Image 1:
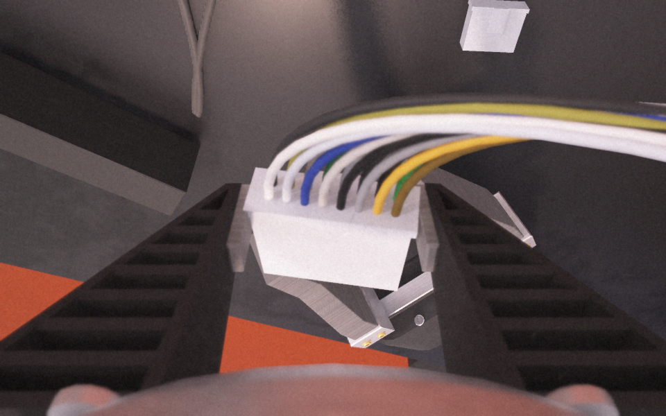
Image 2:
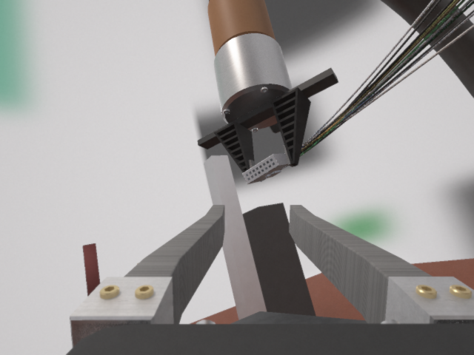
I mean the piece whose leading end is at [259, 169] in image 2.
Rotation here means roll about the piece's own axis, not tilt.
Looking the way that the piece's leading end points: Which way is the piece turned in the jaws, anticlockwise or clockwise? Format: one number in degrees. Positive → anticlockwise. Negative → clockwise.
-8.5
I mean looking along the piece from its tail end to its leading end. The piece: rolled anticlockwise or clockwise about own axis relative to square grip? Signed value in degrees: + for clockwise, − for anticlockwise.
8.5
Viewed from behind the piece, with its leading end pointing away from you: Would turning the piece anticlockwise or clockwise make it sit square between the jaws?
Anticlockwise
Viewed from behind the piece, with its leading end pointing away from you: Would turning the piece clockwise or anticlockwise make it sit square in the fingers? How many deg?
Anticlockwise, 8.5 deg
